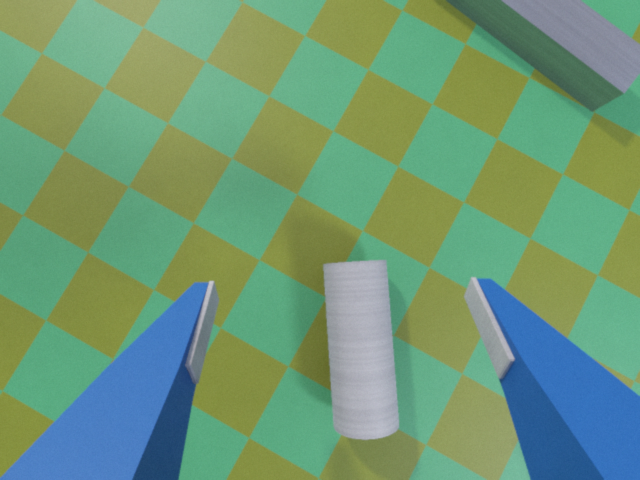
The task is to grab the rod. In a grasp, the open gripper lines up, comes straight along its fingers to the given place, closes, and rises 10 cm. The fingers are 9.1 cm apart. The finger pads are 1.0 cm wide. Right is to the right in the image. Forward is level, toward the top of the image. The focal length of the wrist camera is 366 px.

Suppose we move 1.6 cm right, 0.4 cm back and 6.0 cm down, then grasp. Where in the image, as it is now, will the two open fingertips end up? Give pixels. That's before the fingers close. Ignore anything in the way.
(277, 292) and (450, 289)

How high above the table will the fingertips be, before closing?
2.0 cm

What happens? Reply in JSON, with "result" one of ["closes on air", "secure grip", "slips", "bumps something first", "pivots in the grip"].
{"result": "secure grip"}

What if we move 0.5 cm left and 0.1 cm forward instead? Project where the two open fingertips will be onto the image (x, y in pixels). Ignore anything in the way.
(202, 287) and (452, 283)

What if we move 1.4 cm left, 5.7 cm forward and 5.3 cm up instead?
(99, 49) and (494, 47)

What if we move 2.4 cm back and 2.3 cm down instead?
(230, 344) and (446, 341)

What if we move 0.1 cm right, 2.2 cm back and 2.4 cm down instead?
(233, 340) and (448, 336)
